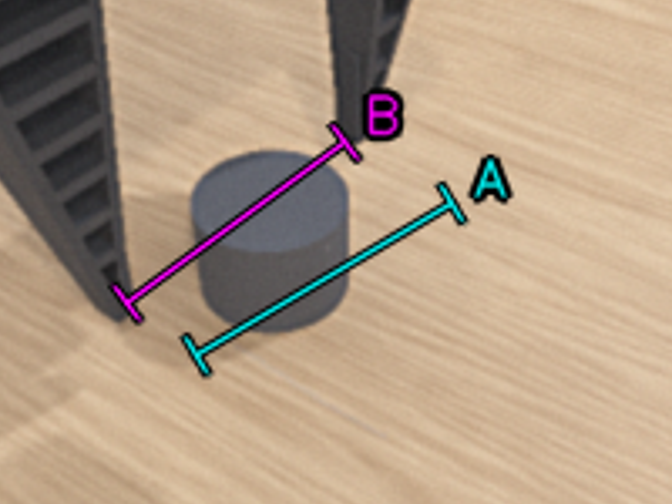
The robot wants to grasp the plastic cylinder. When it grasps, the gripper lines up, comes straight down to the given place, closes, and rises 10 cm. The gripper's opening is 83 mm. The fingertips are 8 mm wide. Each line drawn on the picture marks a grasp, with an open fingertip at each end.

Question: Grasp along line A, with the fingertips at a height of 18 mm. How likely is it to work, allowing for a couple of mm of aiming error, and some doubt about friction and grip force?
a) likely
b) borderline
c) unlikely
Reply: c
